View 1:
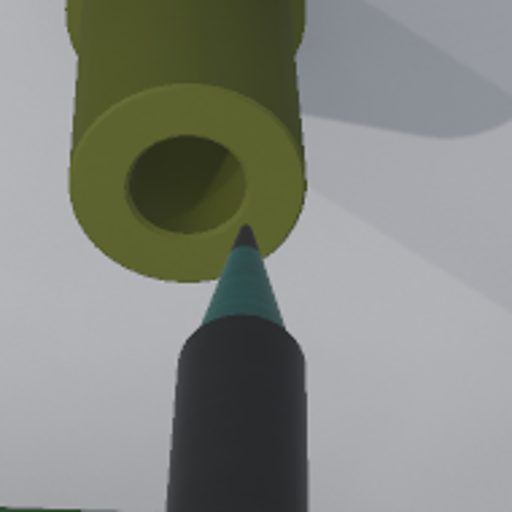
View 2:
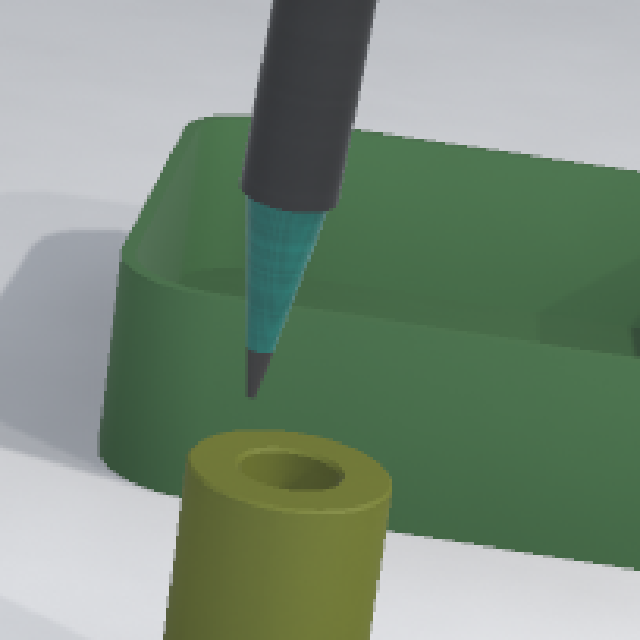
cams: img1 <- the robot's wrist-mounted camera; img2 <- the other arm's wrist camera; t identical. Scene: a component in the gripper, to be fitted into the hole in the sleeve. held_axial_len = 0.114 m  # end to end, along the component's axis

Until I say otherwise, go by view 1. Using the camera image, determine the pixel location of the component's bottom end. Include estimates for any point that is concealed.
(246, 229)
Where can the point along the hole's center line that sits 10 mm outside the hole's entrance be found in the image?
(188, 240)
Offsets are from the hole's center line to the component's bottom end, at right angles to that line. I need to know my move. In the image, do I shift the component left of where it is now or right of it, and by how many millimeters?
Left of it, 6.1 mm
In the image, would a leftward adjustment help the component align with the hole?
Yes
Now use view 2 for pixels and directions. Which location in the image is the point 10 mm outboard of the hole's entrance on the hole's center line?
(300, 393)
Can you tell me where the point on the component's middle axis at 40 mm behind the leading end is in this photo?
(307, 95)
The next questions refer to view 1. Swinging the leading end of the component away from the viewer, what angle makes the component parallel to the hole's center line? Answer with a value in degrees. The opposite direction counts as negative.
-5.8
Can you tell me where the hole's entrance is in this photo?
(187, 188)
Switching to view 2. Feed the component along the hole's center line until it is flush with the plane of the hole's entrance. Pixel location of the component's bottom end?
(241, 464)
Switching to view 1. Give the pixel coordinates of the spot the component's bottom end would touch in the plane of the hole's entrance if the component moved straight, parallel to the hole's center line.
(243, 182)
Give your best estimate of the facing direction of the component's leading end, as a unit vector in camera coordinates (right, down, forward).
[0.00, -0.51, 0.86]
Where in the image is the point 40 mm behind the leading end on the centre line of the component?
(239, 445)
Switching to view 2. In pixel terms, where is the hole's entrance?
(290, 468)
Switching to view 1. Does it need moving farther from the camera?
Yes.
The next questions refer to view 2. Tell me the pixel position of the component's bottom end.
(250, 396)
